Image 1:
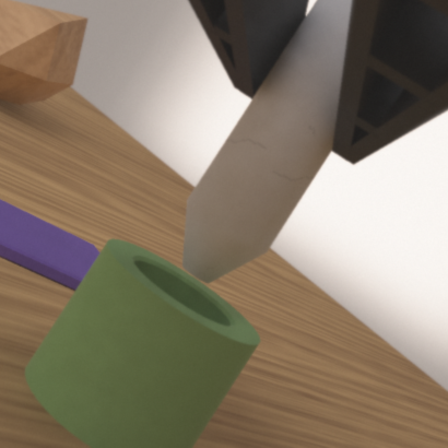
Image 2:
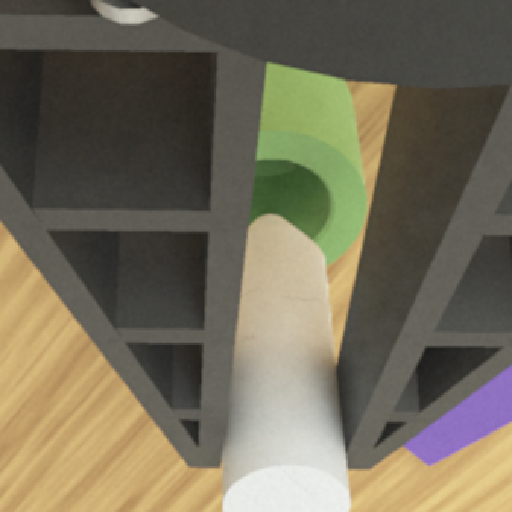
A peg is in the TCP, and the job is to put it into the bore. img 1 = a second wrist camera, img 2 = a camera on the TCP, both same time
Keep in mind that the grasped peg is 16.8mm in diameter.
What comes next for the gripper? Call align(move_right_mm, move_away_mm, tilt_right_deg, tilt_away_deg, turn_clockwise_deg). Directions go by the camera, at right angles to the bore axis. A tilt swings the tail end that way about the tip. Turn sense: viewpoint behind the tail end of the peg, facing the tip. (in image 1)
align(-0.2, -0.9, 0, 0, 0)
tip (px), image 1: (195, 274)
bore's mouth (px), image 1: (184, 290)
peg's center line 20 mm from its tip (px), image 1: (257, 178)
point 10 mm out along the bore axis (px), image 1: (215, 242)
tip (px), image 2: (269, 227)
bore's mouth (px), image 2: (269, 210)
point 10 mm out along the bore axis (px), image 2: (271, 250)
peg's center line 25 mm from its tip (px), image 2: (276, 336)
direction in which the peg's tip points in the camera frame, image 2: [0.00, -0.73, 0.69]
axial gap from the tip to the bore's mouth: 3.3 mm
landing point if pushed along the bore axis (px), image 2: (269, 214)
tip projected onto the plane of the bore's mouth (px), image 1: (185, 290)
